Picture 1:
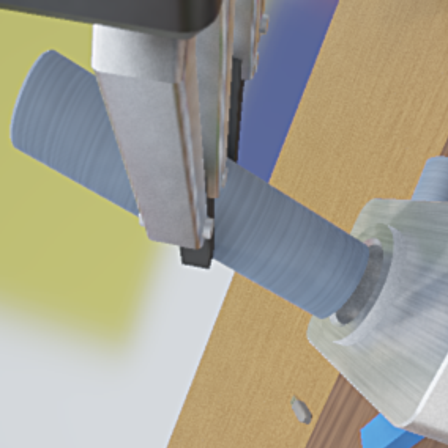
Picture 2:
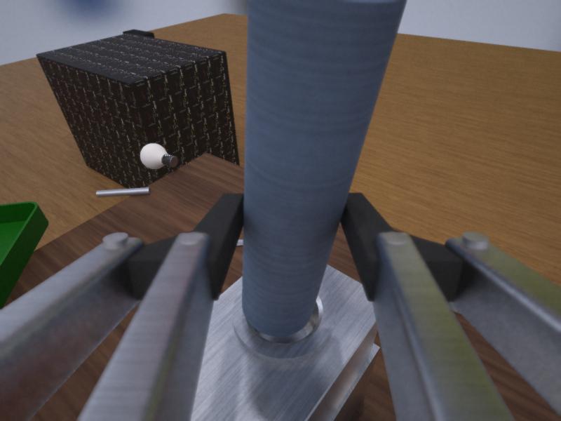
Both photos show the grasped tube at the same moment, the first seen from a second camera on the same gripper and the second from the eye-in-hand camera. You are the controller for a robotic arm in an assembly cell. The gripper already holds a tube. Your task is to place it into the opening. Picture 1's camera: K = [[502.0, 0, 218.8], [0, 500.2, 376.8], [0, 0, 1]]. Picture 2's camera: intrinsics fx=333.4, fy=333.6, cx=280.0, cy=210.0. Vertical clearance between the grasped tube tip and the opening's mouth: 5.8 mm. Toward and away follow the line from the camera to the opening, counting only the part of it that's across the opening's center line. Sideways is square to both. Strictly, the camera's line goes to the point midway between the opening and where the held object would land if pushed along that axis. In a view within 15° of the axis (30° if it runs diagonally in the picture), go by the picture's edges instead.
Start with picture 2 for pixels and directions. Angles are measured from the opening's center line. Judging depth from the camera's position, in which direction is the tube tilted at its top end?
Toward the camera's position
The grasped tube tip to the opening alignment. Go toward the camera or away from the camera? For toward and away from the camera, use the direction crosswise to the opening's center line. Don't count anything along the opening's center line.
Away
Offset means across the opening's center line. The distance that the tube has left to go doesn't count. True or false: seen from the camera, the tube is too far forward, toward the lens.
True
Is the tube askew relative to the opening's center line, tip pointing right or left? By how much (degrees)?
Left, 6°
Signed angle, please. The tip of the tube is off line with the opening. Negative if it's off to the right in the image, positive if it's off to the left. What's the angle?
6°
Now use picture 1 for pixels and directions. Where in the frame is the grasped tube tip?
(340, 281)
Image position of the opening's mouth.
(353, 283)
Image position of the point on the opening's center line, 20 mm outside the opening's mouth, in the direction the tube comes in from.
(302, 262)
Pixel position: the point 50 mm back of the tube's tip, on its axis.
(211, 205)
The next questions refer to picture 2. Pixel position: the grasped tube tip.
(277, 302)
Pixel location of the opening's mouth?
(283, 308)
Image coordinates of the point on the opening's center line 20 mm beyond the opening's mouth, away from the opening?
(282, 277)
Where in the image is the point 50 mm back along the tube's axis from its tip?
(291, 212)
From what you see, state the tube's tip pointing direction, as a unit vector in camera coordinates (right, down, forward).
[-0.09, 0.72, 0.68]
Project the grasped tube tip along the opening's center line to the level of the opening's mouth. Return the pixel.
(278, 310)
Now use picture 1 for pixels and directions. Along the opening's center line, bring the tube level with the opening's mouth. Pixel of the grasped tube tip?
(355, 287)
